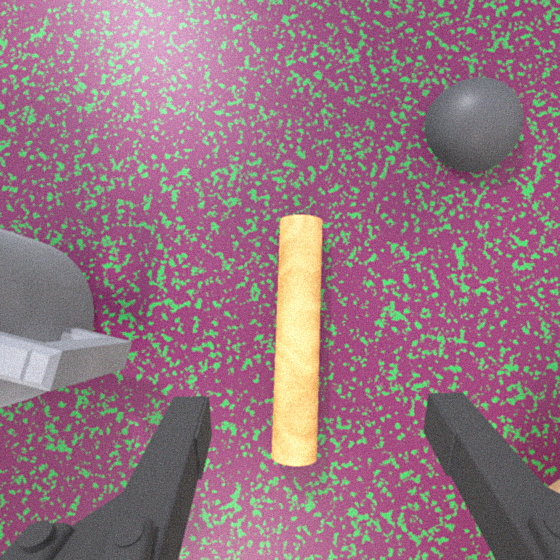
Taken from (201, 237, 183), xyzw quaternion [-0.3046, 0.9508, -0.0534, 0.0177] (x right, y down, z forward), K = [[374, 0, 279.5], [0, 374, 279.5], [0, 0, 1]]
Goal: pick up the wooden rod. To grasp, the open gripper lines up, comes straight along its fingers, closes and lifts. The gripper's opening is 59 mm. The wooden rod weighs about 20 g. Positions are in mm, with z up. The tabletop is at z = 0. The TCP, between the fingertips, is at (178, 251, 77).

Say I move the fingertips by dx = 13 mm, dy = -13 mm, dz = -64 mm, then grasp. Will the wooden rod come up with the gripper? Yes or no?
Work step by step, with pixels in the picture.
Open fingertips: (231, 338) and (362, 336)
Their height above the table: 13 mm
Way in: clear.
The fingers overlap it by 10 mm from their tips.
Width at the pads: 19 mm
Once gripped, the pads press on it about 5° from head-on.
Weight: about 20 g
Center of mass: (297, 335)
The pads can hold that.
Answer: Yes

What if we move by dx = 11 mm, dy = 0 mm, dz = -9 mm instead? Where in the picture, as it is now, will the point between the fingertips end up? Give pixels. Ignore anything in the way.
(284, 384)

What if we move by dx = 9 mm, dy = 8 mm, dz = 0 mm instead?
(274, 417)

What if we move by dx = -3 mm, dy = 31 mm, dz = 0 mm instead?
(260, 520)

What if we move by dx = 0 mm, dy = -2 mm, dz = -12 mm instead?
(318, 399)

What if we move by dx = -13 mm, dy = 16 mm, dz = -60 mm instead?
(308, 430)

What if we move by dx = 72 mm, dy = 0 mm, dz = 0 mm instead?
(111, 263)
